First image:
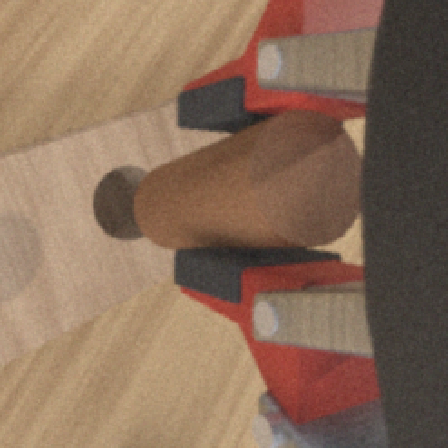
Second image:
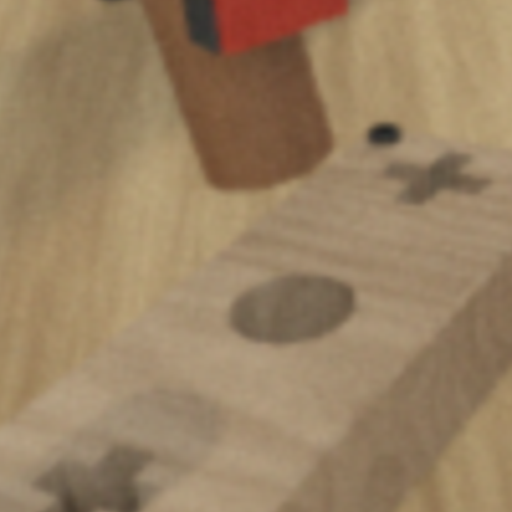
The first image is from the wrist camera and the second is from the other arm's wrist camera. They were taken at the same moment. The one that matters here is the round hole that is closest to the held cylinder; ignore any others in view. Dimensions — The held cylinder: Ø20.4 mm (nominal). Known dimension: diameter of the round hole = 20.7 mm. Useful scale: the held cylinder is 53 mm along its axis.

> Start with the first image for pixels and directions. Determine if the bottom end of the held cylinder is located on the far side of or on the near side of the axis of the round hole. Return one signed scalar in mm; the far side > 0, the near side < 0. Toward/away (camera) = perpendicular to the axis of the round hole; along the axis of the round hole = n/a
0.0

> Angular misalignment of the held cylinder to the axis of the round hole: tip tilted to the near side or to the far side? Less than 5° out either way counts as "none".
far side

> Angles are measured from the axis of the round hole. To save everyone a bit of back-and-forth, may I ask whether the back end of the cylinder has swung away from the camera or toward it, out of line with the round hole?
Toward
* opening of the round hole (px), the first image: [130, 203]
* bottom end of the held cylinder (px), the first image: [177, 206]
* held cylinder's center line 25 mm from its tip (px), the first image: [225, 195]
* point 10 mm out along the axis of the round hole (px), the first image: [145, 204]
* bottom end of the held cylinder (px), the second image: [270, 158]
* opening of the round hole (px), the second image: [292, 308]
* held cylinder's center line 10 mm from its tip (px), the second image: [250, 100]
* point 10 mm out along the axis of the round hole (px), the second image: [284, 254]
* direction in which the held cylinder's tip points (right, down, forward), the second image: [0.20, 0.86, 0.47]
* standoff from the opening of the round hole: 26.9 mm
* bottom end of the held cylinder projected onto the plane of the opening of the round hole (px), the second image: [291, 307]
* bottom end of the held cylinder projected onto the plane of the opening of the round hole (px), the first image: [129, 203]
